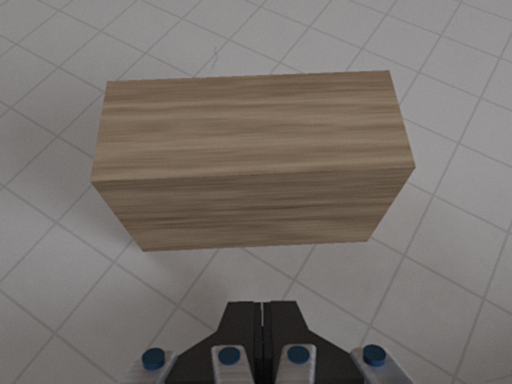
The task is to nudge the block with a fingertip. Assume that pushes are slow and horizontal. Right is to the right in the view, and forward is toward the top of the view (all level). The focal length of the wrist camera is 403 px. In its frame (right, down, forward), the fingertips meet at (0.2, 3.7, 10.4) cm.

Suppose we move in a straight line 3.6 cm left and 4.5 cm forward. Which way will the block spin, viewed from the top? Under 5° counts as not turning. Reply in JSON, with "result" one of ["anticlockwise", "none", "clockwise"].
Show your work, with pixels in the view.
The push goes from (262, 334) to (144, 183).
In the view, it goes mostly up.
The center of mass is at (252, 170). Projected to the push's height, it's at (253, 189).
The push's line passes left of the center of mass.
Pushing up, left of the center of mass, turns it clockwise.
Answer: {"result": "clockwise"}
